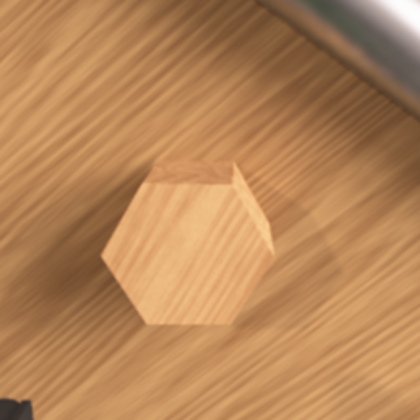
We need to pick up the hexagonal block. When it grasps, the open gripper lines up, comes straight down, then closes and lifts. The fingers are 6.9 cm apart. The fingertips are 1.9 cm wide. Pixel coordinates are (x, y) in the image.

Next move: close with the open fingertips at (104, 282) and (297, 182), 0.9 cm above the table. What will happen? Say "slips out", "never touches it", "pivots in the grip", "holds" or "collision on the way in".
holds
